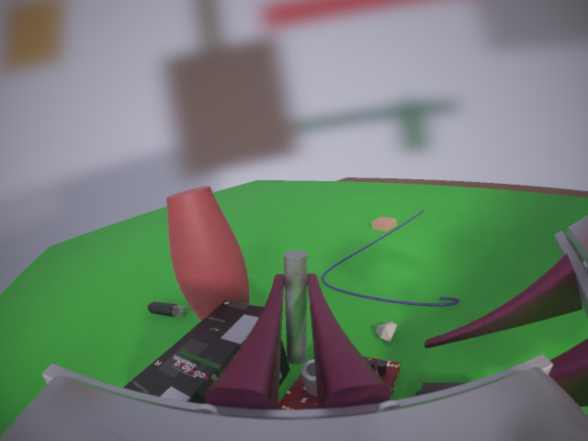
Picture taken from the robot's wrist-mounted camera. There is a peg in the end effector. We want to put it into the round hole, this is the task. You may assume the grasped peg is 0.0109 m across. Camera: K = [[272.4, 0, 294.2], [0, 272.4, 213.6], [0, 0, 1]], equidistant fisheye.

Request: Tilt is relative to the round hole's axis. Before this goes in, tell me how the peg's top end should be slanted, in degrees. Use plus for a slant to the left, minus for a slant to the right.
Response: +10°
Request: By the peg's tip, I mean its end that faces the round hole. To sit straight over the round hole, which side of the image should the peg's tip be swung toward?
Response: Right
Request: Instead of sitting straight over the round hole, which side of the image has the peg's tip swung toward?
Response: Left
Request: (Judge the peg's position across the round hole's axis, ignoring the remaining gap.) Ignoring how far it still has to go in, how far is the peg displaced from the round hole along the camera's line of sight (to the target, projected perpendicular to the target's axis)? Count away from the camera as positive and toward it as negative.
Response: +9.9 mm
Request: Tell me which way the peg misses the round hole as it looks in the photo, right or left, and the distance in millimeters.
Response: Left, 9.0 millimeters
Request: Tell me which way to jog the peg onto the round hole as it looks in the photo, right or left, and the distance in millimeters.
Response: Right, 9.0 millimeters
